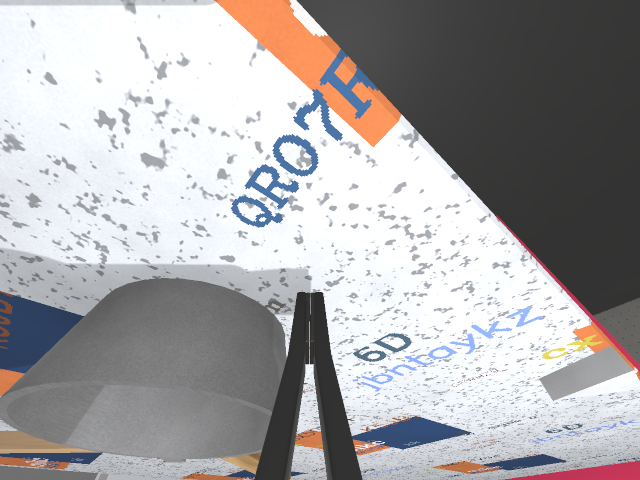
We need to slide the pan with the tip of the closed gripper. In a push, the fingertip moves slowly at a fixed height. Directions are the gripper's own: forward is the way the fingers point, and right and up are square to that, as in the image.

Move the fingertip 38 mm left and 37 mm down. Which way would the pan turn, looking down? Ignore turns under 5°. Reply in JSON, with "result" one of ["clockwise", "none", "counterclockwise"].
{"result": "none"}
